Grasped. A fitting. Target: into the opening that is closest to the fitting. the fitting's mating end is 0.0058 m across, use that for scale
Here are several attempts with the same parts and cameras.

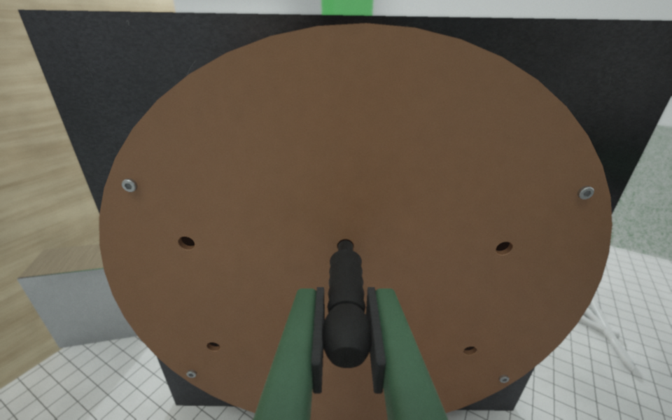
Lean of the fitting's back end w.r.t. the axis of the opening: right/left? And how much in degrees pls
0°

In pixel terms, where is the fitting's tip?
[345, 246]

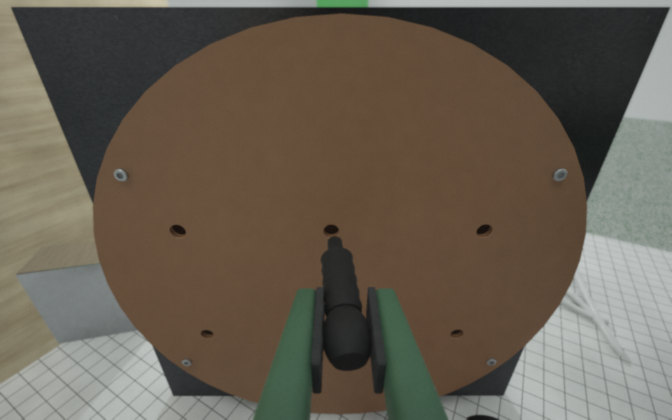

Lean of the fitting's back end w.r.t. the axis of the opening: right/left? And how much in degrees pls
5° right

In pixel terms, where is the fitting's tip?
[334, 241]

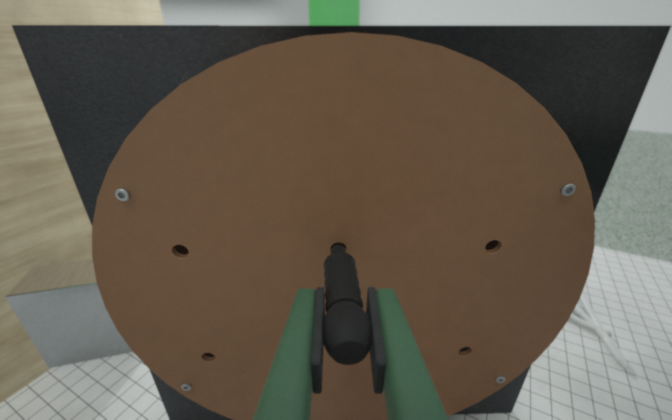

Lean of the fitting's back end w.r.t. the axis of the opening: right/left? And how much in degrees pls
2° right

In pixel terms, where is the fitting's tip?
[338, 250]

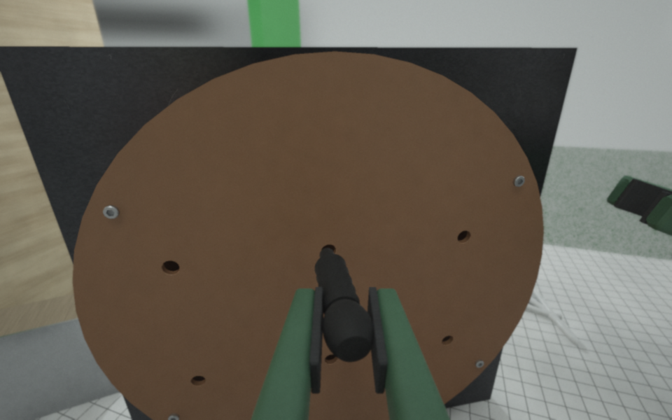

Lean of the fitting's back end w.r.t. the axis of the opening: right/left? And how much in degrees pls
1° left

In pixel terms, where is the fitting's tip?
[326, 254]

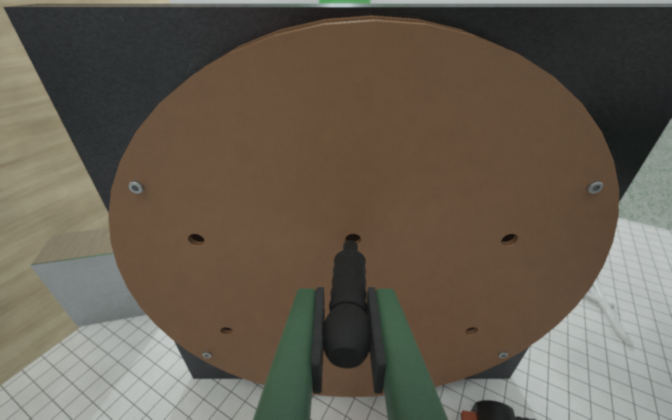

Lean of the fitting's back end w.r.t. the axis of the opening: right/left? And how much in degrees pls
3° left

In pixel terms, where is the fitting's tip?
[350, 245]

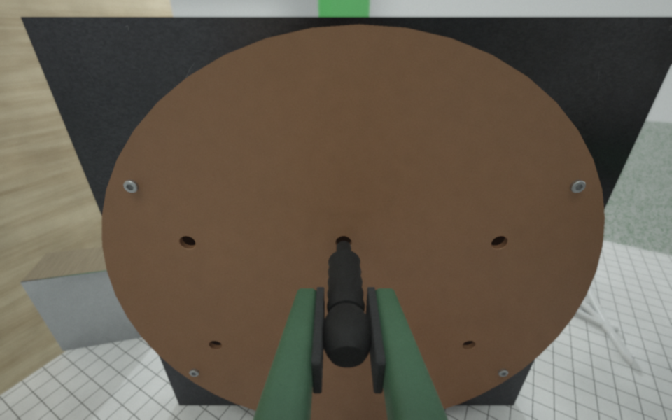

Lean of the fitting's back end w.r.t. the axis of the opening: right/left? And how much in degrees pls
0°

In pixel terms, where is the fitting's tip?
[343, 246]

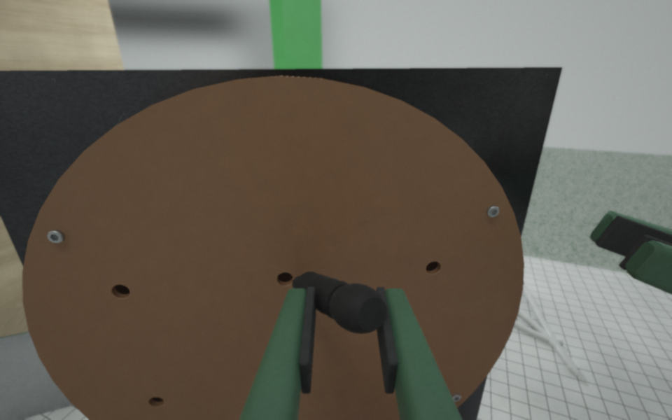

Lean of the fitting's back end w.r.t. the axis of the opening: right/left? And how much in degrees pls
22° right

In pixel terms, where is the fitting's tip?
[298, 283]
